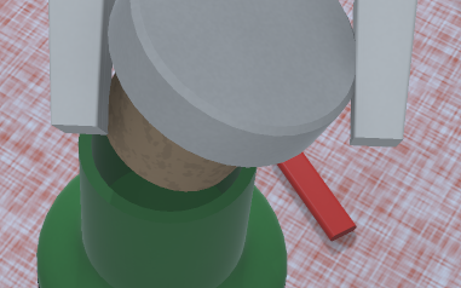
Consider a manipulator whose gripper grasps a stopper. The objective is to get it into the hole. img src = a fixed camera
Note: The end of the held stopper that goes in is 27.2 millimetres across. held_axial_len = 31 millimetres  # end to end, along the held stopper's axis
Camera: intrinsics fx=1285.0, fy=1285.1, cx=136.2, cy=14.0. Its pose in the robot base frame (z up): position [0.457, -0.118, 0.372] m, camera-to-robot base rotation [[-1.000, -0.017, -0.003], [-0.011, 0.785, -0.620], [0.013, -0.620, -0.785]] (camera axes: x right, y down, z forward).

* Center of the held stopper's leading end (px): (172, 124)
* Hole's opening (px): (168, 143)
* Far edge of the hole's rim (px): (172, 80)
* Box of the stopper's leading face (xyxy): [102, 61, 239, 191]
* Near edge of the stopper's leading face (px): (168, 188)
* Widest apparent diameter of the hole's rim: 154 px
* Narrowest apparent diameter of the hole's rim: 130 px
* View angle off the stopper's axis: 39.0 degrees
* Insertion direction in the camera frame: [-0.01, 0.62, 0.78]
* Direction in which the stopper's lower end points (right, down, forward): [-0.36, 0.56, 0.74]
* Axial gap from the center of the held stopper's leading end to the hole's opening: 12.8 mm
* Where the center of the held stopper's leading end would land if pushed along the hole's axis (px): (169, 164)
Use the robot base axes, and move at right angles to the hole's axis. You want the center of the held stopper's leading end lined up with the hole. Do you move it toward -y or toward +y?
-y
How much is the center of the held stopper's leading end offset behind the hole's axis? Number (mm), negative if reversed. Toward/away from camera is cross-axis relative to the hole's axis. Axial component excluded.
-4.4
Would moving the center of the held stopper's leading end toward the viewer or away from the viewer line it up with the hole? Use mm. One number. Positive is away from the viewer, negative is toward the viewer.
4.4
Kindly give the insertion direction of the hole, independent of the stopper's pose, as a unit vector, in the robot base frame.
[0.00, 0.00, -1.00]
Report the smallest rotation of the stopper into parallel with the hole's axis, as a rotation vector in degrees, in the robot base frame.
[1, 21, 0]
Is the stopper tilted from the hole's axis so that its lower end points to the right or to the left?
Left
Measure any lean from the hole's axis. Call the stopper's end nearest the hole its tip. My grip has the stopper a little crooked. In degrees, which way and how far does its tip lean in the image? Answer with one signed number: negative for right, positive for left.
20.5°
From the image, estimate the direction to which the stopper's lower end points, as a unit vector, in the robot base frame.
[0.35, -0.01, -0.94]
